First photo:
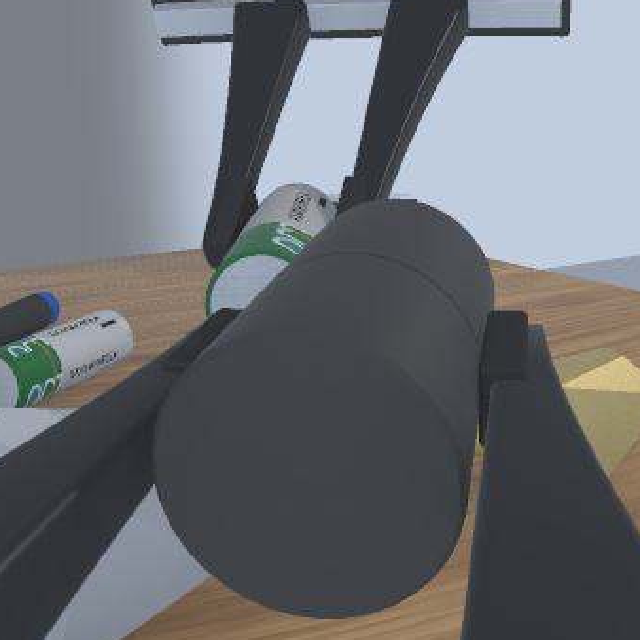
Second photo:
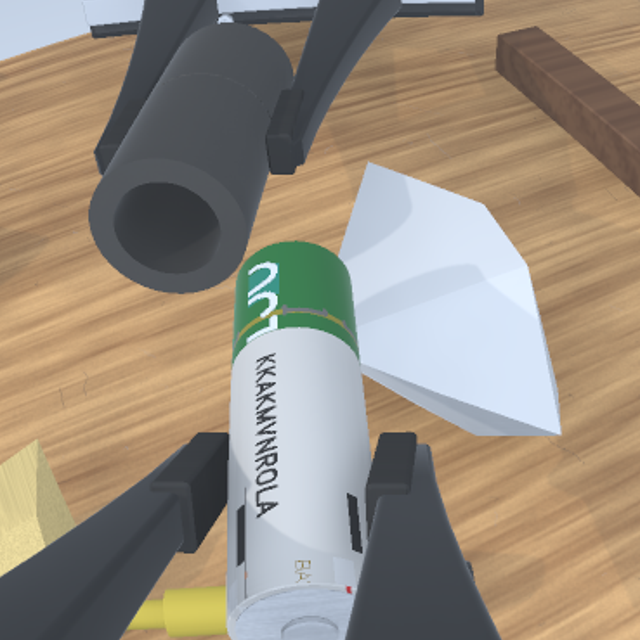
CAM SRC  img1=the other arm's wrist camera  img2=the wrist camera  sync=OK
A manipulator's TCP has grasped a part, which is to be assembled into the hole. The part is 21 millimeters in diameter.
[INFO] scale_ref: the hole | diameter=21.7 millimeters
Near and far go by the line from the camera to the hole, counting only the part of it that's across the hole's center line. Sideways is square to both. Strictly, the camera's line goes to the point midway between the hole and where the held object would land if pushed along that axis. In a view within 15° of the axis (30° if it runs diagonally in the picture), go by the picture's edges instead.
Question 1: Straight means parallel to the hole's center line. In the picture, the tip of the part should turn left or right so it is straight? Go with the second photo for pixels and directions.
right

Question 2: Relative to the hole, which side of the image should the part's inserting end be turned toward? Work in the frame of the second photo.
Right
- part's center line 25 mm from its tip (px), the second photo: [296, 383]

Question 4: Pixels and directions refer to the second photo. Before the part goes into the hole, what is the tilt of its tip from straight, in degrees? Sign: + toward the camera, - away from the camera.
-3°

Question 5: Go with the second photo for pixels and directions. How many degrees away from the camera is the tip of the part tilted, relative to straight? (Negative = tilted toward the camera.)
3°
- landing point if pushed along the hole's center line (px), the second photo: [301, 248]
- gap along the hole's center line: 11.7 mm
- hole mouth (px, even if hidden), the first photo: [395, 296]
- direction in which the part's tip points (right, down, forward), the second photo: [-0.14, -0.66, 0.74]
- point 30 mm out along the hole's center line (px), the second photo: [124, 333]
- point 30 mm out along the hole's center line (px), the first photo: [417, 252]
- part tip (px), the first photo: [262, 307]
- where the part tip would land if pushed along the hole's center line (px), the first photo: [244, 327]
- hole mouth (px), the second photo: [166, 229]
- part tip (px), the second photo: [293, 287]
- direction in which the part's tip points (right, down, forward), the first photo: [0.15, 0.21, -0.97]

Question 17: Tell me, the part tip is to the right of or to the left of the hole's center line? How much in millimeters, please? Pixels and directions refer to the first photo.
25.9 mm left
